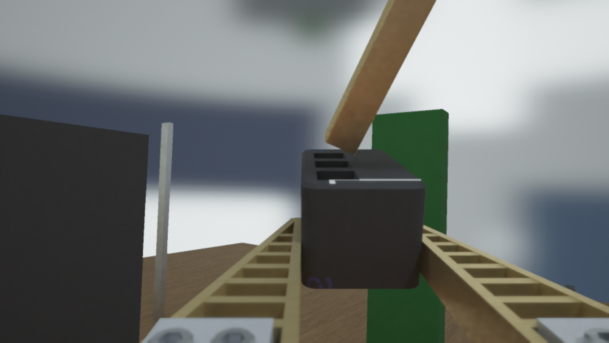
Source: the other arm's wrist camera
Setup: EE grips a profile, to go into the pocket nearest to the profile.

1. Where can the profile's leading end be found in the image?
(339, 143)
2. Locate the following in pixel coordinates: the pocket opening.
(332, 164)
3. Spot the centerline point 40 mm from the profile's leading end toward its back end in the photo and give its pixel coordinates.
(404, 13)
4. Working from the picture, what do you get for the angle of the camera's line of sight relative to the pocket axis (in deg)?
79 degrees
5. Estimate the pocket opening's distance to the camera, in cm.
11.5 cm
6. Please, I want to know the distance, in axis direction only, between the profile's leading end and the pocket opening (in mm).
6.6 mm
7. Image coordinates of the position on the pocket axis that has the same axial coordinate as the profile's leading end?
(332, 143)
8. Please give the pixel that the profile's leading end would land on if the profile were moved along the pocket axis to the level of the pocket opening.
(339, 164)
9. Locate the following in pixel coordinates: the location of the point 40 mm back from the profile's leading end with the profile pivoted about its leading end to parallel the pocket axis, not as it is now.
(342, 3)
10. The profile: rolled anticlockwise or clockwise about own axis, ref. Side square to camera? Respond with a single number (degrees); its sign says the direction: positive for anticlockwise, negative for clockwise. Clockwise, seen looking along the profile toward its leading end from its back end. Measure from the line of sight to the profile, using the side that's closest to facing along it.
10
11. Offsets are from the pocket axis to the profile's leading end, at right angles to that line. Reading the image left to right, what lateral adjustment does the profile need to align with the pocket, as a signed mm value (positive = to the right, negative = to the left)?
-2.1 mm
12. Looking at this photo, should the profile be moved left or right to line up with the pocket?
It should be moved left.
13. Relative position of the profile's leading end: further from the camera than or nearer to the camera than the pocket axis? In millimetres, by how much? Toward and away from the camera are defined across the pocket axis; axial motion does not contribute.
further, 0.2 mm
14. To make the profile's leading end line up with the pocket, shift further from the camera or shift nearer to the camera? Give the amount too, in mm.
nearer, 0.2 mm
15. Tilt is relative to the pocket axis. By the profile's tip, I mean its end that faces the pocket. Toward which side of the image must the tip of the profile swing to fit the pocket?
Right
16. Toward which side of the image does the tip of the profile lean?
Left
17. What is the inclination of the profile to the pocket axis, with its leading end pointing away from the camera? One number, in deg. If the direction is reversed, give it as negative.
12
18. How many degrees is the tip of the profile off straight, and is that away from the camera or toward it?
12°, away from the camera
